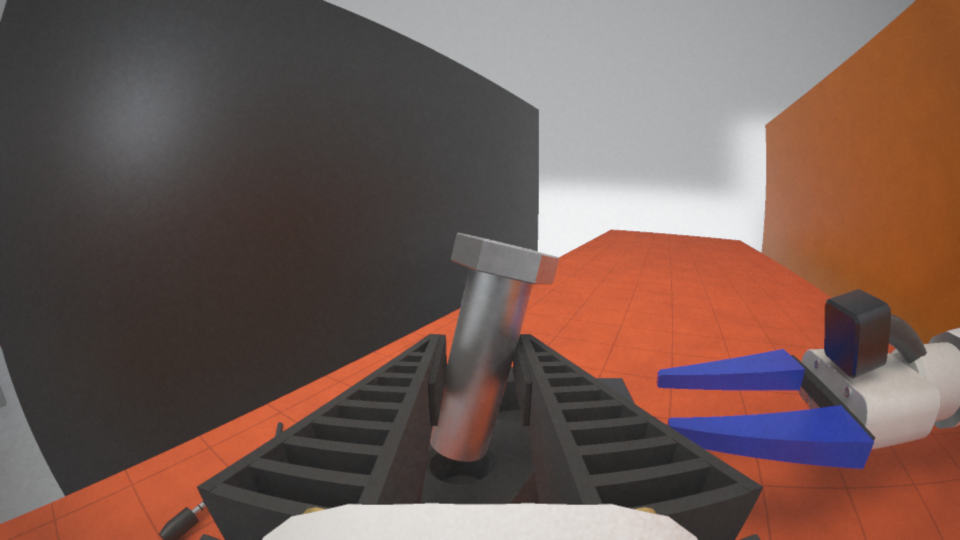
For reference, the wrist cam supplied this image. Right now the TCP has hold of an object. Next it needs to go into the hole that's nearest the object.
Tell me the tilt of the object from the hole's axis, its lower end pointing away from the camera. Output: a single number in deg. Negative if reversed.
-5
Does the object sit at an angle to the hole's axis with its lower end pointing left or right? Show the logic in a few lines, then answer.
Lower end at (458, 444)
50 mm back along its center line: (491, 317)
If it were straight, that would be at (455, 317)
The difference has a component of 36.8 px right
At about 3.09 px/mm, that's 36.8 / 3.09 = 11.9 mm
Its tail end leans asin(11.9 / 50) = 14° that way, so its lower end points left
Answer: left
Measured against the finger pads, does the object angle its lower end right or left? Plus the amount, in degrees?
13° left
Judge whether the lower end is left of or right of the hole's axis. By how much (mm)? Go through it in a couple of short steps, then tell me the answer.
Lower end at (458, 444), hole at (459, 460)
Gap along the axis ≈ 11.9 mm
Pushed straight in, it lands at (459, 468)
Its miss has a component of 0.7 px left
Scale that way ≈ 2.58 px/mm
Offset = 0.7 / 2.58 = 0.3 mm
Answer: 0.3 mm left
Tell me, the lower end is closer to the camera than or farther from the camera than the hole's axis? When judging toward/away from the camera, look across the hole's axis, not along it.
closer
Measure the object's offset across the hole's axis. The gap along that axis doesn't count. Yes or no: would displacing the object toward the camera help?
No
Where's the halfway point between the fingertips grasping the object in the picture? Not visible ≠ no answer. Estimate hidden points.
(479, 353)
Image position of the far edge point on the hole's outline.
(459, 442)
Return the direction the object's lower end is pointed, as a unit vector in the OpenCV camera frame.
[-0.23, 0.97, 0.09]
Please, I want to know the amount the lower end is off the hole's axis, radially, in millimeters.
4.6
